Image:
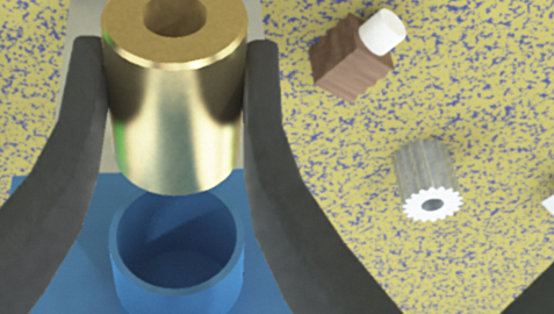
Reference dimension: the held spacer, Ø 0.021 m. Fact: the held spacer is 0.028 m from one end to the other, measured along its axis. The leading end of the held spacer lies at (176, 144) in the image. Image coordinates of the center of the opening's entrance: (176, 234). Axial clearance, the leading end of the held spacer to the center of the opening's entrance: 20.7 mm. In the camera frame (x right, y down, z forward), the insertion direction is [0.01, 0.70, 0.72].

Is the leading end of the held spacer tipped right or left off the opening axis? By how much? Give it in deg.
1° left
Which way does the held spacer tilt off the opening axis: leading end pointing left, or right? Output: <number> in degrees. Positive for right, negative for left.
-1
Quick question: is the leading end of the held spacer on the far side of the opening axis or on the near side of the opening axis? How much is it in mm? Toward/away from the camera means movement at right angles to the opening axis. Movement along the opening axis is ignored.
4 mm to the far side
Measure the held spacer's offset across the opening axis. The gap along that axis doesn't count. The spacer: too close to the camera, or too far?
Too far
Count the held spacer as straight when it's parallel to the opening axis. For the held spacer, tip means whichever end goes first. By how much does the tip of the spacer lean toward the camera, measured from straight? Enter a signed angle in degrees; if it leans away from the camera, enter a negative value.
2°
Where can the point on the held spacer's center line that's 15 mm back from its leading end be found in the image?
(175, 79)
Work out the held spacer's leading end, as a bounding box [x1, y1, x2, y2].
[112, 98, 239, 195]
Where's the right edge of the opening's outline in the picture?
(236, 230)
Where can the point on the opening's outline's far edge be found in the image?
(173, 184)
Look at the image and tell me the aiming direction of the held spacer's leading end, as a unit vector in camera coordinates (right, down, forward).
[-0.01, 0.72, 0.69]
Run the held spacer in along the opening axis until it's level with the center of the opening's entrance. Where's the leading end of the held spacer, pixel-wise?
(180, 215)
